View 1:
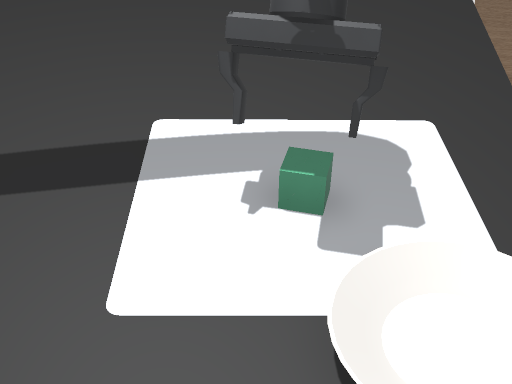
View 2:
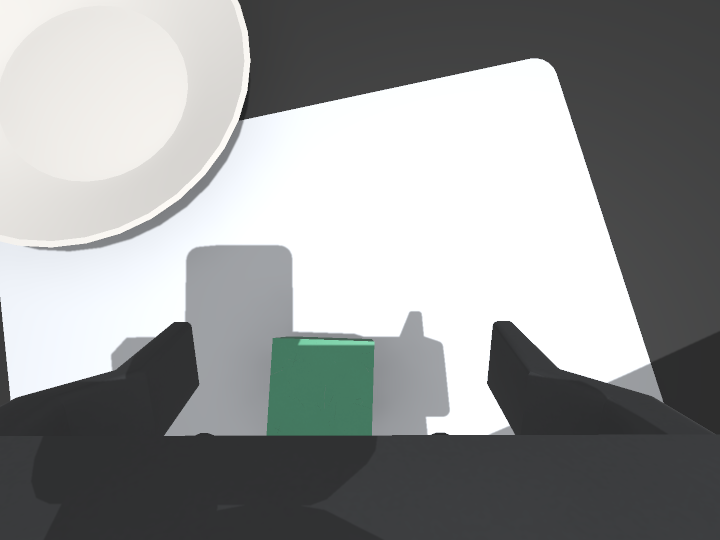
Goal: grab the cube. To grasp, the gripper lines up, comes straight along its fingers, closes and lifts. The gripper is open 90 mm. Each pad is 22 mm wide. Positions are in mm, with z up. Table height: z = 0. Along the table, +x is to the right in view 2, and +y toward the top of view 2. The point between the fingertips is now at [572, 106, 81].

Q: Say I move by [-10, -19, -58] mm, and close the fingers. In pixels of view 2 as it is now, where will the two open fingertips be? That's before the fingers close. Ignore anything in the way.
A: [222, 390] and [427, 390]

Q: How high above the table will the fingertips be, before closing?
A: 24 mm

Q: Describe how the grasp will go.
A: It's held firmly, and lifts cleanly.

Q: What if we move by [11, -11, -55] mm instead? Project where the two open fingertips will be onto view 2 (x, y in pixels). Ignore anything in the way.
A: [270, 373] and [476, 372]

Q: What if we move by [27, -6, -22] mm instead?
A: [294, 370] and [547, 369]
